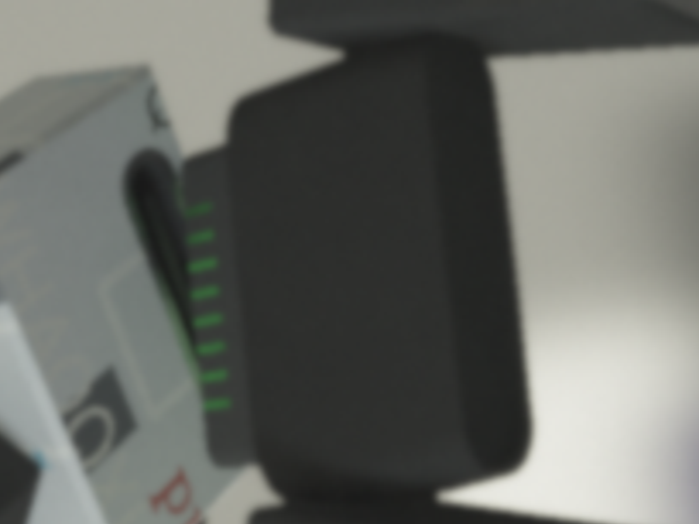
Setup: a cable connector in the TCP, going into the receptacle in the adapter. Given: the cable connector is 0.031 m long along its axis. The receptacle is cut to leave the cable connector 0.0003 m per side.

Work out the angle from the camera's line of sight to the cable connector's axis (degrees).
41
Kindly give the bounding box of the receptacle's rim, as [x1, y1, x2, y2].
[124, 153, 259, 451]
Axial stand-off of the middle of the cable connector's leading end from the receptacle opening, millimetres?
3.7 mm
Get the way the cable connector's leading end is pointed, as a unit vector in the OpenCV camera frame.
[-0.67, 0.14, 0.73]
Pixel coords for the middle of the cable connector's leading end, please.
[209, 310]
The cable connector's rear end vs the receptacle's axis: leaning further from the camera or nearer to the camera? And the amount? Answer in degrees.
9 degrees nearer
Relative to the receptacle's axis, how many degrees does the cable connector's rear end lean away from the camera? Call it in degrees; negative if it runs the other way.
-9
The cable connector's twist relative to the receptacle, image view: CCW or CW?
CW
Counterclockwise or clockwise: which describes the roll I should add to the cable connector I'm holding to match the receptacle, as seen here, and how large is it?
Counterclockwise, 31°.
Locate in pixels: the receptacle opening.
[195, 306]
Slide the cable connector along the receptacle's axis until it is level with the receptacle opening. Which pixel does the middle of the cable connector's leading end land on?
[179, 309]
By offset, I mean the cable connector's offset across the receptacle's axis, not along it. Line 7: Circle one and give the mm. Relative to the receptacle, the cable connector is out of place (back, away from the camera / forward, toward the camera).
Forward, toward the camera, 2.1 mm
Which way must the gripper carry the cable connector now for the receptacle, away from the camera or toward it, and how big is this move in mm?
Away from the camera, 2.1 mm.
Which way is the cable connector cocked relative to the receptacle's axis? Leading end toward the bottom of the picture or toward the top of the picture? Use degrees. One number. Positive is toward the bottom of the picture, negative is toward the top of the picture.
+9
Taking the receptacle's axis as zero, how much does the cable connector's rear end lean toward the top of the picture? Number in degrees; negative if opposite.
+9
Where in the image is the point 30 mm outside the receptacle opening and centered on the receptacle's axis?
[475, 312]
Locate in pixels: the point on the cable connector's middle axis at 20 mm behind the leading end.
[369, 275]
